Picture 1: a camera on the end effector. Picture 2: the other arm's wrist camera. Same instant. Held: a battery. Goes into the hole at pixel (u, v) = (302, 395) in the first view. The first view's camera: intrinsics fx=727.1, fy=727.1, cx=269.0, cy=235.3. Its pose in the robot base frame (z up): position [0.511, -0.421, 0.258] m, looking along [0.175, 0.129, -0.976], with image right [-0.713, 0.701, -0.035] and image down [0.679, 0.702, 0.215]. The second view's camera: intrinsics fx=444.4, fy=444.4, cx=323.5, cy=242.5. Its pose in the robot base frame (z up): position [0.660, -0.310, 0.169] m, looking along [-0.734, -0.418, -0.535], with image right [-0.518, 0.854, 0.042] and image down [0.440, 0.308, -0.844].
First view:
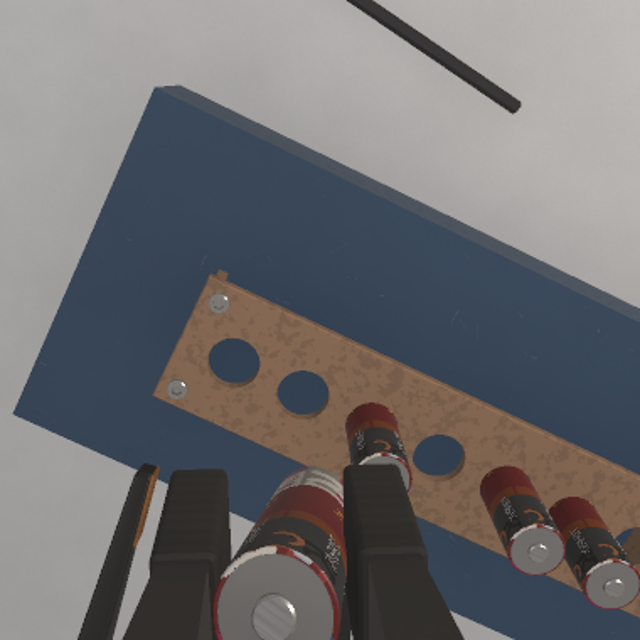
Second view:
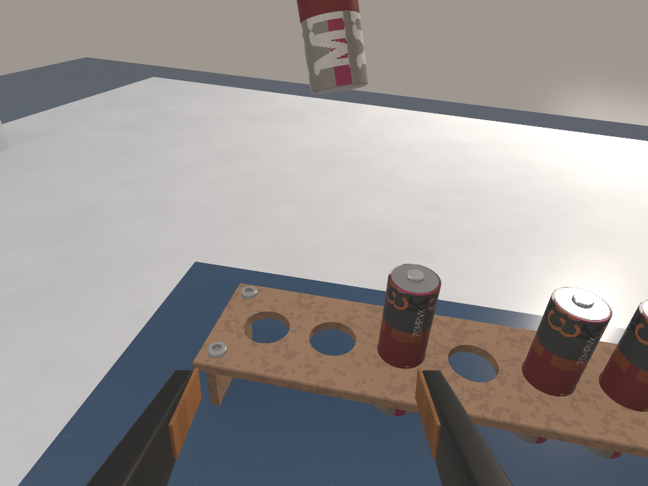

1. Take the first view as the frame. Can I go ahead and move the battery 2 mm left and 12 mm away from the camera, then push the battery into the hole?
Not yet. Swing the battery's tail end 6° right and 20° away from the camera, pivoting on its tip. Then make that move, and slide it straight in.
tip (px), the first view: x=314, y=508
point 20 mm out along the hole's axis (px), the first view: x=303, y=429
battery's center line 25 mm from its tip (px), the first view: x=299, y=549
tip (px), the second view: x=339, y=89
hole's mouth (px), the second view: x=332, y=338
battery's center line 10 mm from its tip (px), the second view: x=333, y=46
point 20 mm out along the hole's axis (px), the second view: x=336, y=287
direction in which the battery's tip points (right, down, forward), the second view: [0.15, 0.96, 0.25]
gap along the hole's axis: 72 mm
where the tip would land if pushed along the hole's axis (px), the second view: x=326, y=312
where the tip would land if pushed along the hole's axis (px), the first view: x=307, y=354
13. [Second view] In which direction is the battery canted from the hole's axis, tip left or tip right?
right
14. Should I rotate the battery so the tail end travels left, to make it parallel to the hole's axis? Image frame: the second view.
no
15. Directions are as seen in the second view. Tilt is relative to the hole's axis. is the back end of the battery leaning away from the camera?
yes
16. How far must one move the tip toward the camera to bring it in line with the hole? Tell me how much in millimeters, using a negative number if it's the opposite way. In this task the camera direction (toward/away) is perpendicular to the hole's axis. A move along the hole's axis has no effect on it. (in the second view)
12
